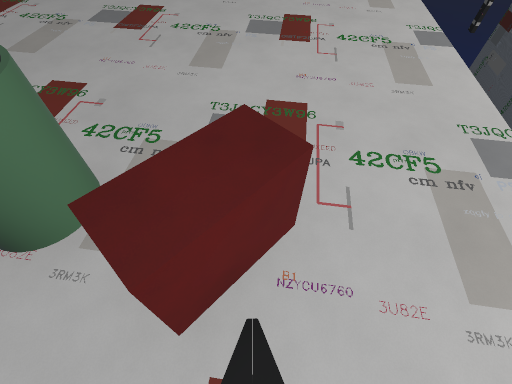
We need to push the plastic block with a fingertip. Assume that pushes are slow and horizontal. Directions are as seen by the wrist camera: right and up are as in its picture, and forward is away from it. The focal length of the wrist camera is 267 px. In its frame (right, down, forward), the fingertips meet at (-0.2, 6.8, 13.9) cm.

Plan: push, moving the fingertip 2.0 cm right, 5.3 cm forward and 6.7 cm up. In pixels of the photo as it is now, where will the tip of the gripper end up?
(281, 193)

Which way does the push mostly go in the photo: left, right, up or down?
up

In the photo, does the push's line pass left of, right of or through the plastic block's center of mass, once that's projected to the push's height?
Right of it

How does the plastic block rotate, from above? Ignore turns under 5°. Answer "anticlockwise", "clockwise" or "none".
anticlockwise

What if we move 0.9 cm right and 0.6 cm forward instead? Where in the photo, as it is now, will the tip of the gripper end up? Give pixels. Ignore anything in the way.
(269, 317)

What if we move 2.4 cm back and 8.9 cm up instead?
(251, 143)
